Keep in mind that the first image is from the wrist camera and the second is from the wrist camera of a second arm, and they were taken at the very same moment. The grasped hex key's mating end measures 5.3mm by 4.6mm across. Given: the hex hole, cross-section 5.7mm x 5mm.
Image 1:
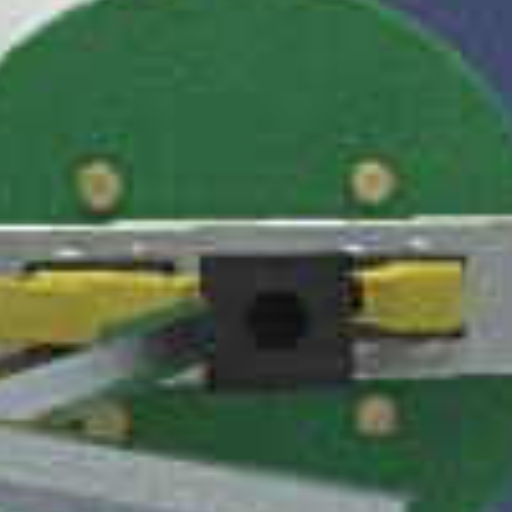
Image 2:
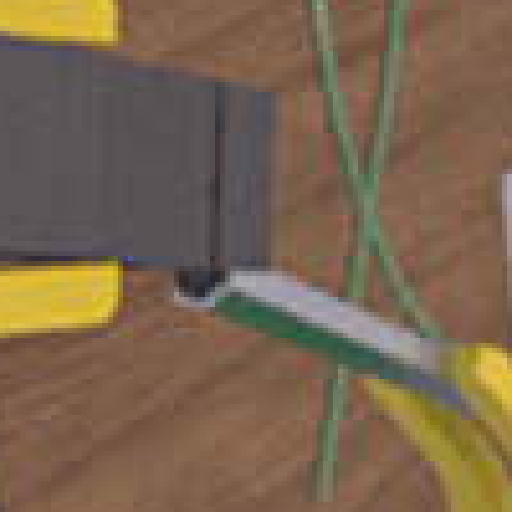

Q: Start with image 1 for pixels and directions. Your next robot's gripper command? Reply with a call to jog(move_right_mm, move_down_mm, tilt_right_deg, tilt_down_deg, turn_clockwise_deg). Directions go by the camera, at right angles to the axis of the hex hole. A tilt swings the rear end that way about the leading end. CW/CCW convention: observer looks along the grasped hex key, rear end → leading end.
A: jog(6.5, -0.6, 9, -4, -11)
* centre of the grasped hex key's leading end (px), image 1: (200, 329)
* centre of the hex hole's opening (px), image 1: (277, 322)
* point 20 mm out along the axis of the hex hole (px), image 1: (273, 323)
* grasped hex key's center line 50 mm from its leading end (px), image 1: (31, 392)
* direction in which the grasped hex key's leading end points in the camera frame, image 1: [0.09, -0.09, 0.99]
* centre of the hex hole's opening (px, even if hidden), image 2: (204, 183)
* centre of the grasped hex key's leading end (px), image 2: (199, 273)
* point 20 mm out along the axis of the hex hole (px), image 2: (340, 202)
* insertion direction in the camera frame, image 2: [-0.44, -0.09, -0.89]
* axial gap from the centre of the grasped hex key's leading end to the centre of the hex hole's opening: 0.5 mm
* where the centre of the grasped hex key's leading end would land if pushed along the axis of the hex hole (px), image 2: (195, 273)
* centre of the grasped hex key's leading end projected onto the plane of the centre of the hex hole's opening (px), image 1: (200, 329)
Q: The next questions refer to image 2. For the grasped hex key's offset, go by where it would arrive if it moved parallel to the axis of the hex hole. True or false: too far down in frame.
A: True
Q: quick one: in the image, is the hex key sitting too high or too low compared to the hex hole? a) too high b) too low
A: b
